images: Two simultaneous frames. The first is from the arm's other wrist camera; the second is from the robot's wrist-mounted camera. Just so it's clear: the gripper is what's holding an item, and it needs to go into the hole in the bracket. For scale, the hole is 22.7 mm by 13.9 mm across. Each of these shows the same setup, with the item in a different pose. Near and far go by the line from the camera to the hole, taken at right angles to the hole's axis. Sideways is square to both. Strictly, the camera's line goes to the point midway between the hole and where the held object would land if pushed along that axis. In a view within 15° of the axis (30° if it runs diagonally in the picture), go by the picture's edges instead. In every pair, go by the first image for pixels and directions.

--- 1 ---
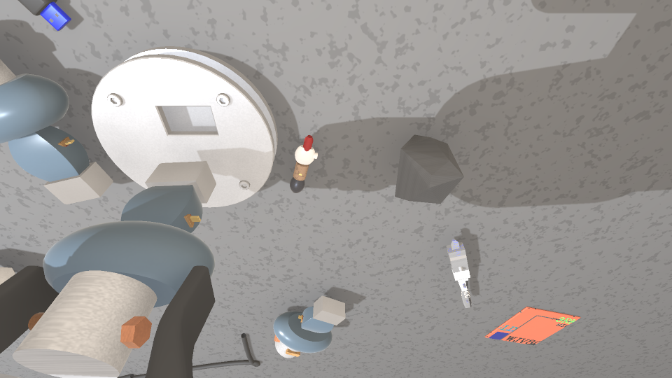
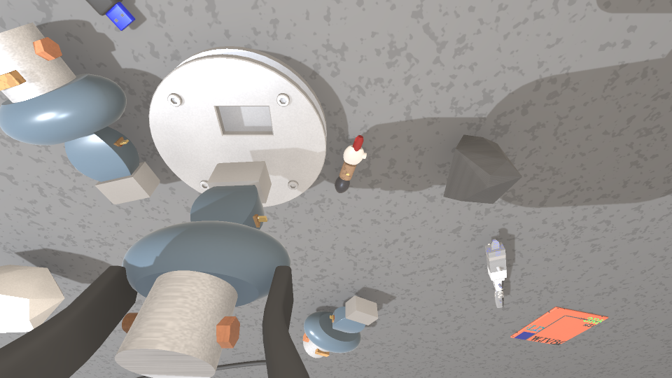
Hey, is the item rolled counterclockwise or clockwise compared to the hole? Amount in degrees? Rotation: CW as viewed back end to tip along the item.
counterclockwise, 5°
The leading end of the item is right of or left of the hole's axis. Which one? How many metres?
right, 0.0117 m
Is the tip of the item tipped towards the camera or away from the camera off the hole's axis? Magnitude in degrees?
towards, 2°
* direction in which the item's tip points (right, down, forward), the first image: [0.04, -0.66, 0.75]

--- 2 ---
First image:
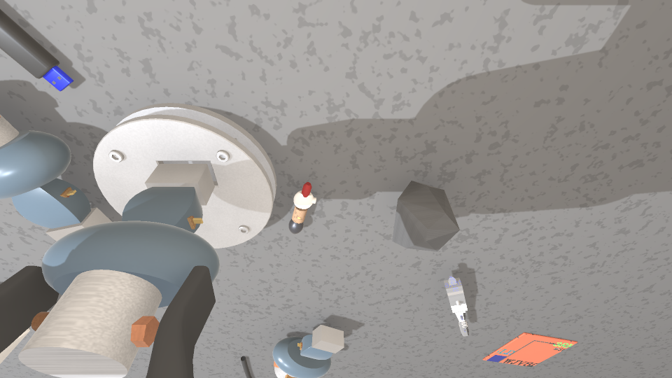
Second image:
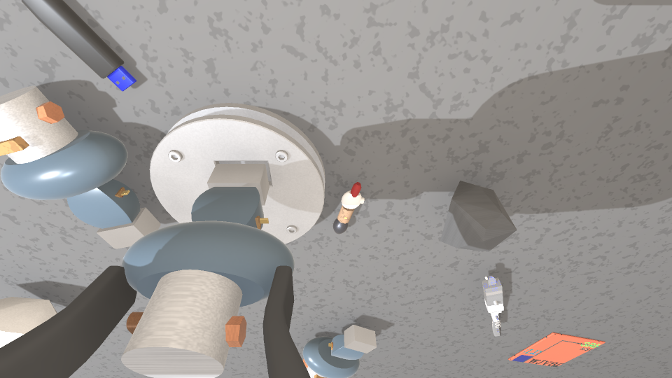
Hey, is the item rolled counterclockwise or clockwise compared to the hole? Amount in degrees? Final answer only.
0°
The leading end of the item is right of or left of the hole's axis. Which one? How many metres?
0.0000 m
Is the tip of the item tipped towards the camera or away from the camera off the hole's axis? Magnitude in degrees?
0°
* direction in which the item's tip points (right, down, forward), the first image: [0.00, -0.65, 0.76]

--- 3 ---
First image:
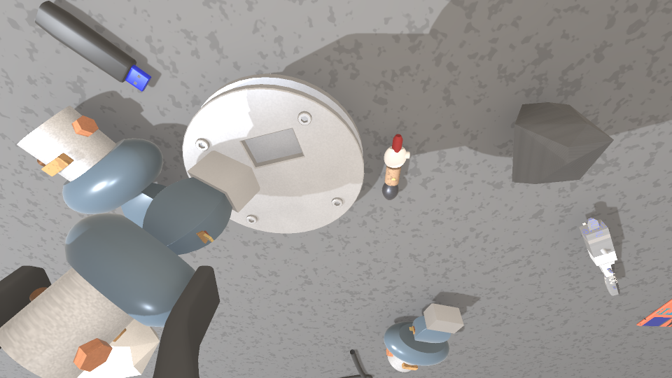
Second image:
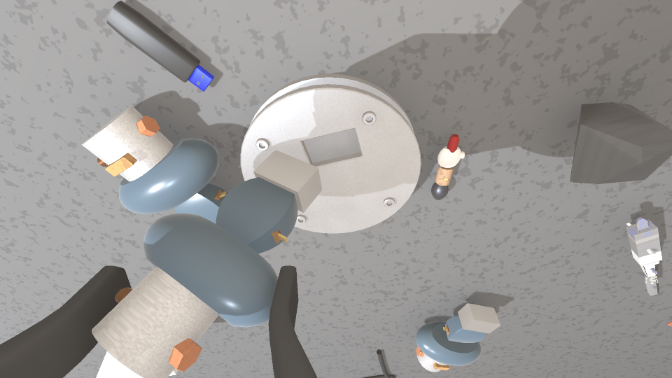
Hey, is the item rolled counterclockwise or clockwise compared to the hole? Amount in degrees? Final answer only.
clockwise, 14°
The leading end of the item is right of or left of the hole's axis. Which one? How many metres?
left, 0.0103 m
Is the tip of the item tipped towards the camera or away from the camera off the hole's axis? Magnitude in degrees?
towards, 25°
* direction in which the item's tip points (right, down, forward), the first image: [0.53, -0.68, 0.50]

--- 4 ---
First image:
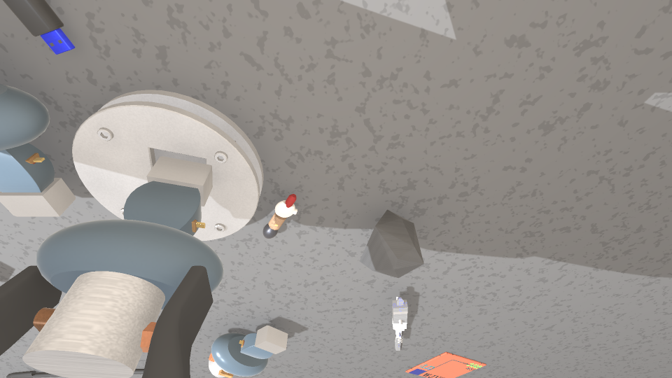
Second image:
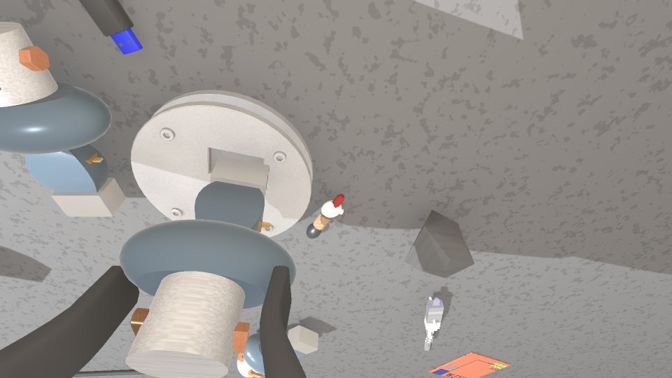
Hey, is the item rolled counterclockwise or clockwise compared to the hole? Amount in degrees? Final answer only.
0°
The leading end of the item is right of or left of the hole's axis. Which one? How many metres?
right, 0.0042 m
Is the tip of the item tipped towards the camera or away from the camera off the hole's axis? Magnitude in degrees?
towards, 1°
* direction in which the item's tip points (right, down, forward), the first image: [0.00, -0.68, 0.74]

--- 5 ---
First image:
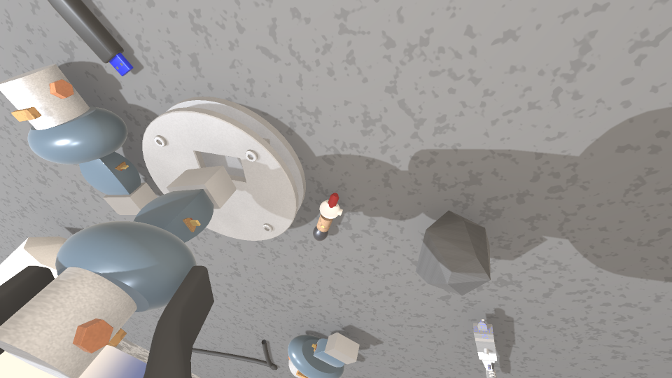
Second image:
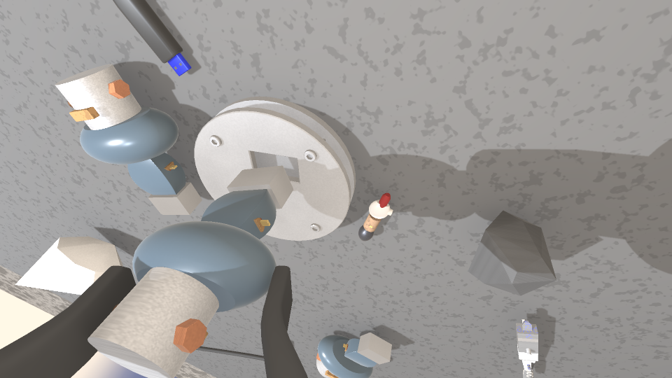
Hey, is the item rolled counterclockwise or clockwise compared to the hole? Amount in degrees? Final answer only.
counterclockwise, 18°
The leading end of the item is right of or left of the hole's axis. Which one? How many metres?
right, 0.0005 m
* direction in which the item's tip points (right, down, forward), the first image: [0.29, -0.61, 0.73]

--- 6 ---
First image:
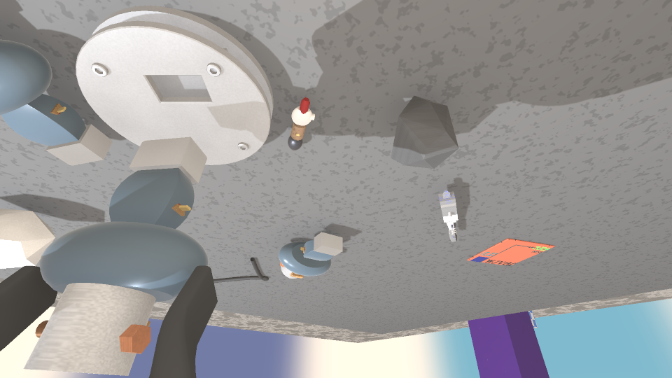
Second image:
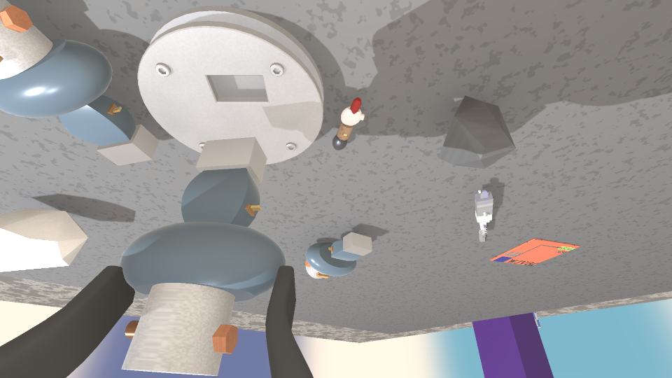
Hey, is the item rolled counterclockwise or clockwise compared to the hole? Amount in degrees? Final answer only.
counterclockwise, 10°
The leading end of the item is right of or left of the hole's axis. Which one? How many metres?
right, 0.0066 m
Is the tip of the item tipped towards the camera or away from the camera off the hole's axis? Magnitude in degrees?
towards, 2°
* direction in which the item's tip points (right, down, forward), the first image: [0.05, -0.84, 0.54]
